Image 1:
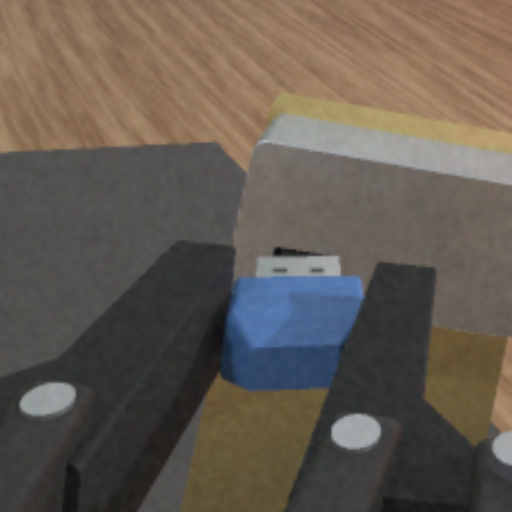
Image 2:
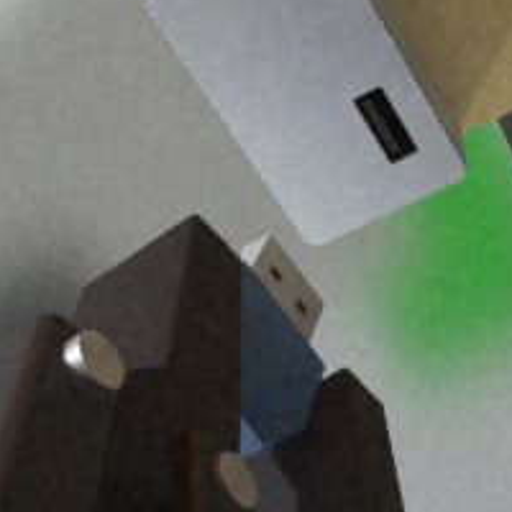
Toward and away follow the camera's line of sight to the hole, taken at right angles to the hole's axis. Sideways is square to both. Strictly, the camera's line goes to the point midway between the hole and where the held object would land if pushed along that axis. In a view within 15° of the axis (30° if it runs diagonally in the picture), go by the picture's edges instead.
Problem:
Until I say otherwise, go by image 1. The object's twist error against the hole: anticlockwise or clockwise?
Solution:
The twist error is anticlockwise.

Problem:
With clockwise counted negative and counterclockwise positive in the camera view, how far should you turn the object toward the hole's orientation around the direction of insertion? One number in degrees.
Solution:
-6.1°

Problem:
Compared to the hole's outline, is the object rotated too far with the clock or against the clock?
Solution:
against

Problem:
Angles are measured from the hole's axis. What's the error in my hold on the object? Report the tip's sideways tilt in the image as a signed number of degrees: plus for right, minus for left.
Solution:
-7.0°

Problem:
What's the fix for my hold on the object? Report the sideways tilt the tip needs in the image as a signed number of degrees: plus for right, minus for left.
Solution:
7.0°

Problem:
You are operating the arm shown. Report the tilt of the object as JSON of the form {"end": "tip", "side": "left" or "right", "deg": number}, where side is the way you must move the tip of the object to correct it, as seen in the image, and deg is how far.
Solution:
{"end": "tip", "side": "right", "deg": 7.0}

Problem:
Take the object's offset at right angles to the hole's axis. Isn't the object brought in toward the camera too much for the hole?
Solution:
Yes

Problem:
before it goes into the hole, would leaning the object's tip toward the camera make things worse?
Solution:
no

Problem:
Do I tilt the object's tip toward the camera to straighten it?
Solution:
Yes.

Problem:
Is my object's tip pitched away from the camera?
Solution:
Yes.
